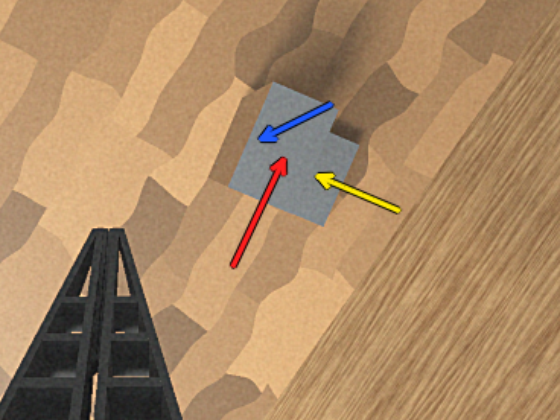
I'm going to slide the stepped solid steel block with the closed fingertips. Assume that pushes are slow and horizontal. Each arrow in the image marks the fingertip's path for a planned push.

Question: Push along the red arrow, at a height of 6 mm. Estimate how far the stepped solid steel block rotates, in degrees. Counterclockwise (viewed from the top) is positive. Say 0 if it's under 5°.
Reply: 33
